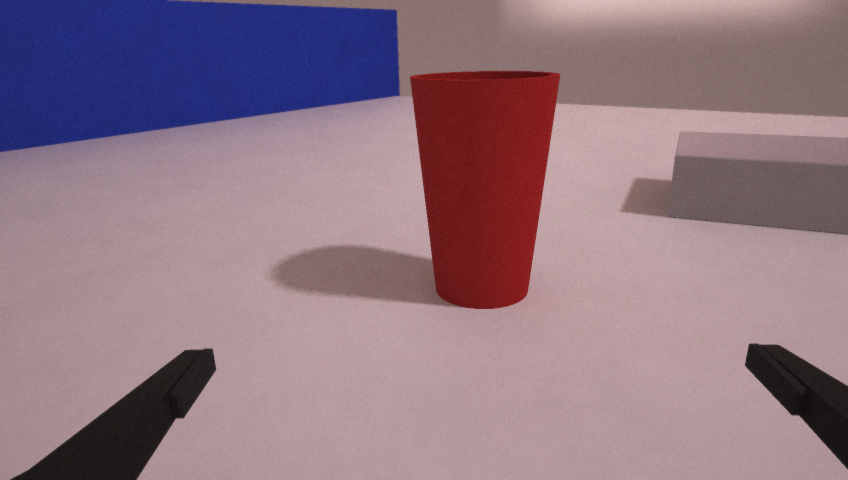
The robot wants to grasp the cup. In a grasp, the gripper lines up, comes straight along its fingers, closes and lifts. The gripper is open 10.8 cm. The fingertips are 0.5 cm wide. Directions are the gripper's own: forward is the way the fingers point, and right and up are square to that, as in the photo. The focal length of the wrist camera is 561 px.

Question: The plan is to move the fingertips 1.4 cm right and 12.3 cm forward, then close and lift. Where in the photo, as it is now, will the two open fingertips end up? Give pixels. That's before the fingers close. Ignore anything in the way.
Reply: (359, 197) and (623, 193)

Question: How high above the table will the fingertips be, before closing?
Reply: 5.1 cm

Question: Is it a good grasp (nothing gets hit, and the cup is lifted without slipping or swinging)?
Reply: No

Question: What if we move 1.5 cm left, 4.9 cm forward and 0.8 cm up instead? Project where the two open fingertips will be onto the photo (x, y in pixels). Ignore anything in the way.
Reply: (222, 244) and (604, 238)

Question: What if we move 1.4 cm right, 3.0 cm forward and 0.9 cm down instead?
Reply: (317, 327) and (735, 323)

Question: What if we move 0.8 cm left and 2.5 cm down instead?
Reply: (195, 456) and (687, 454)

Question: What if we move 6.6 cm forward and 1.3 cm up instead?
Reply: (288, 206) and (640, 200)

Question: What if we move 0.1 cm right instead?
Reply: (220, 358) and (750, 353)
